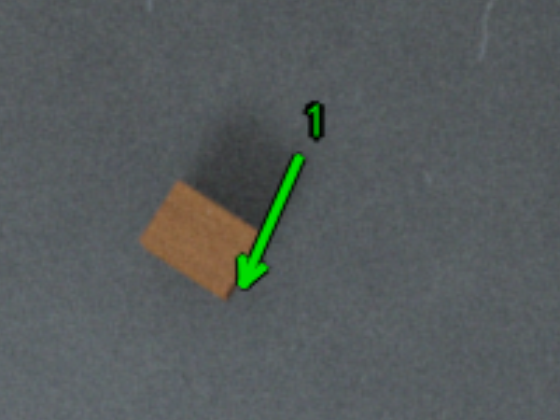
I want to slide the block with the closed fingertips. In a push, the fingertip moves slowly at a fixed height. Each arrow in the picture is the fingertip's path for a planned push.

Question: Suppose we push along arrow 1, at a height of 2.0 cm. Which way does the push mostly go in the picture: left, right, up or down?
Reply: down

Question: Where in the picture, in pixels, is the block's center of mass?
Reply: (203, 242)

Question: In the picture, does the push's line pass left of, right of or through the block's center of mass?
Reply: Right of it

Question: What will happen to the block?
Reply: It slides, and turns clockwise by about 55° (seen from above).
